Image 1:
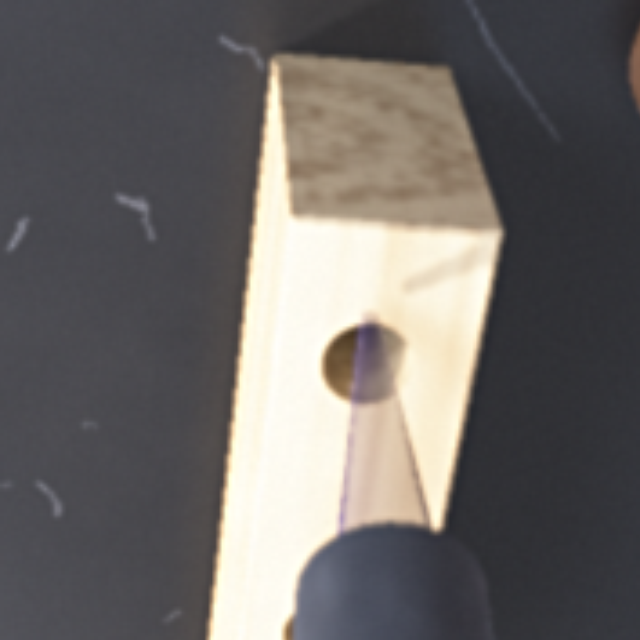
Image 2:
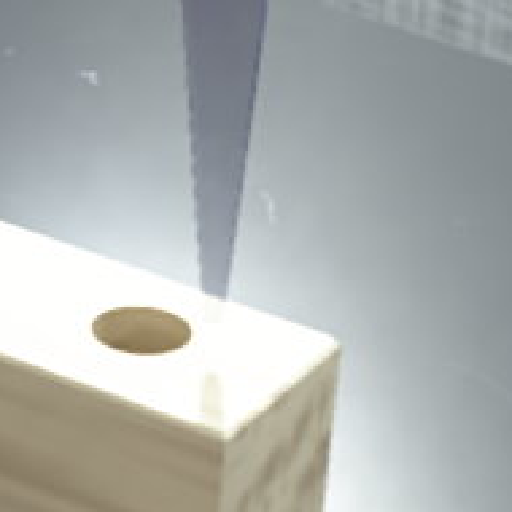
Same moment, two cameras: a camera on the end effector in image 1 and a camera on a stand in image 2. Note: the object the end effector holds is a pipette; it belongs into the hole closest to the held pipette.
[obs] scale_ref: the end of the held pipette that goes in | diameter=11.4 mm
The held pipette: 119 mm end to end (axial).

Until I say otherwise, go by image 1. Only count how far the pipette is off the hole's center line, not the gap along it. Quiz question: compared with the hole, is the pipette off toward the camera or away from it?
Toward it
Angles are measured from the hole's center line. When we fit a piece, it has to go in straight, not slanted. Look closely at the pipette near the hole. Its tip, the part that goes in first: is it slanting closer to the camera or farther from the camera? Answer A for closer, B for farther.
A
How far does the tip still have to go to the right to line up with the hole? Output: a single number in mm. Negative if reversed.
-1.4
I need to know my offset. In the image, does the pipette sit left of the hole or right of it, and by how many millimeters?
Right of it, 1.4 mm
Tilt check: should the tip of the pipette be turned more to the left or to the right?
left
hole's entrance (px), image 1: (366, 364)
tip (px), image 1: (370, 317)
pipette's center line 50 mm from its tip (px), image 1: (388, 583)
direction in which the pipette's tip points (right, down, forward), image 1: [0.05, -0.63, 0.77]
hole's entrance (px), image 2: (141, 330)
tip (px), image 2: (212, 322)
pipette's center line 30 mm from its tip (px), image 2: (222, 66)
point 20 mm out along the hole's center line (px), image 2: (151, 168)
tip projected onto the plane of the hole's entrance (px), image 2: (210, 349)
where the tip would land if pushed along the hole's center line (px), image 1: (367, 304)
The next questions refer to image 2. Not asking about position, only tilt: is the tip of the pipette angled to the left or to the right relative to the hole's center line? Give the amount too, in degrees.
right, 2°
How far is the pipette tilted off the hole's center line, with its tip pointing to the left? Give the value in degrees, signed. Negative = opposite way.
-2
